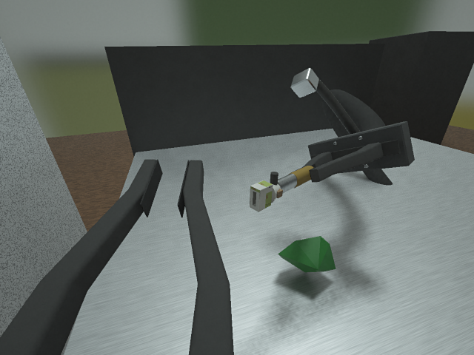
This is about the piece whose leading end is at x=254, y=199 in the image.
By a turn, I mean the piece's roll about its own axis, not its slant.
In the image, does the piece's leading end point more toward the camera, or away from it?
toward
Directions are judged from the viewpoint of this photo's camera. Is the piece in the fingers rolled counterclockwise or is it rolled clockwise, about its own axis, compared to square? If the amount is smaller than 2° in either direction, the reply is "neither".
clockwise
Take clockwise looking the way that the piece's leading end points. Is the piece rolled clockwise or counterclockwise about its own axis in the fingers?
counterclockwise
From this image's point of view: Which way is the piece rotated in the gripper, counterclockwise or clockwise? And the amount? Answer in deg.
clockwise, 24.2°
